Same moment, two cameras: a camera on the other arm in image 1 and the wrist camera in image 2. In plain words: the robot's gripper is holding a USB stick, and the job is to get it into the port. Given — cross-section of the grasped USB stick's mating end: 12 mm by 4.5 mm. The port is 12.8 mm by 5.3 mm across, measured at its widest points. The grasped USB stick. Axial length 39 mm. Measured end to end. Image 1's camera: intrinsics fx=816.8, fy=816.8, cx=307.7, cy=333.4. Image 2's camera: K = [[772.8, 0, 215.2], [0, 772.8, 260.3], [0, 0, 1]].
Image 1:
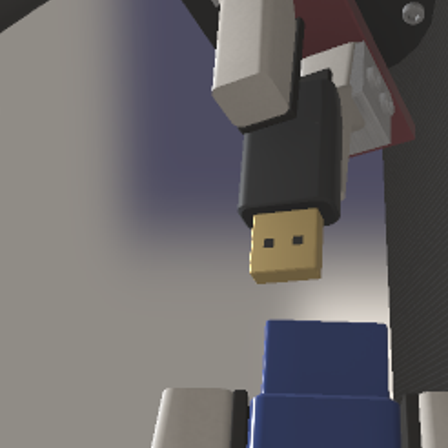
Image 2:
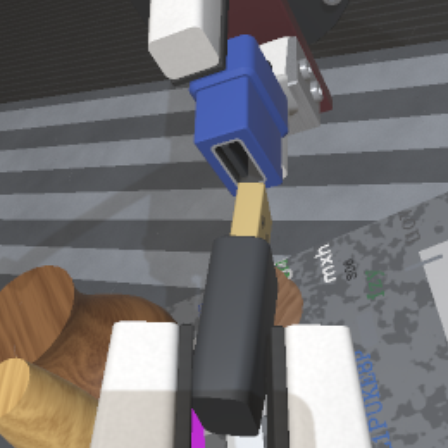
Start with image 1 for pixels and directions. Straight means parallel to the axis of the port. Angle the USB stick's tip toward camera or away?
toward
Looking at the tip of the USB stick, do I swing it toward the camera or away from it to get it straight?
Toward
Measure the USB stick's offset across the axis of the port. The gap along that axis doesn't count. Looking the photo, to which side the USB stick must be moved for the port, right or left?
Right
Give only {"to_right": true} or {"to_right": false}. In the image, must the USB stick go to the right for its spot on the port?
{"to_right": true}
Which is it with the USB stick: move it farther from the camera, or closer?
Move it closer to the camera, 6.3 mm.
